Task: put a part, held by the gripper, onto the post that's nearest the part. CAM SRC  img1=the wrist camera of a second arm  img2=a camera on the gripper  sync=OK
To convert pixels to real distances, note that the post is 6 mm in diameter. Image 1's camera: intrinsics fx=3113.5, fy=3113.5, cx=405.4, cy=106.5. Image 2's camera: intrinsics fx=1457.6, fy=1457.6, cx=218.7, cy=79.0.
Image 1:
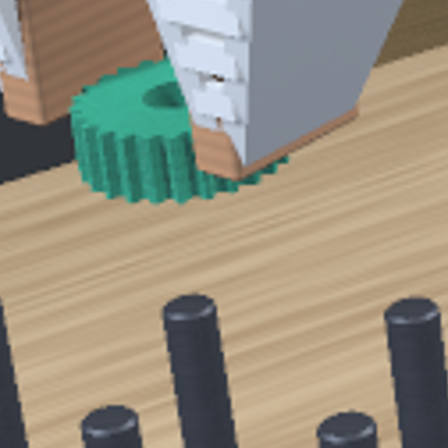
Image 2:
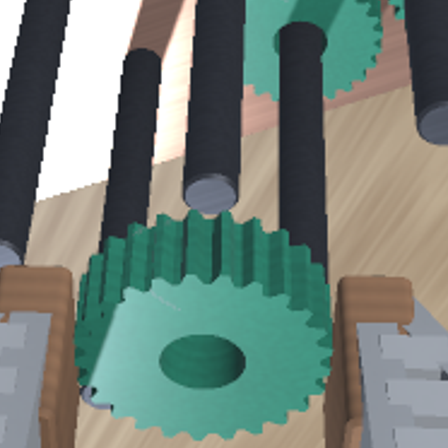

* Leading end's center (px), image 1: [186, 158]
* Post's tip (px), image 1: [188, 304]
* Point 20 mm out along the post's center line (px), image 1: [161, 139]
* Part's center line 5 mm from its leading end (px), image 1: [180, 116]
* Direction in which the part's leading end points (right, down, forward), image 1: [0.10, 0.91, 0.39]
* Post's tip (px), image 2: [210, 196]
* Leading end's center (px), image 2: [204, 297]
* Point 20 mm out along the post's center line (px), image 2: [202, 349]
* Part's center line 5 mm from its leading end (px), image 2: [203, 339]
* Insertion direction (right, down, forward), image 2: [0.03, -0.65, 0.76]
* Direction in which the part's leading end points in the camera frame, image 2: [0.02, -0.65, 0.76]
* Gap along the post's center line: 0.0164 m
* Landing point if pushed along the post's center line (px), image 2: [211, 175]
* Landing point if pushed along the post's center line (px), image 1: [207, 293]
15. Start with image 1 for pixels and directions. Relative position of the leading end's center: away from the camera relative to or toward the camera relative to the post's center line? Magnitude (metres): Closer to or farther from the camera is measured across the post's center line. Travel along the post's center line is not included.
0.0021 m away
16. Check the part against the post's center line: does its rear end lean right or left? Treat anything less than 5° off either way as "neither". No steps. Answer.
neither
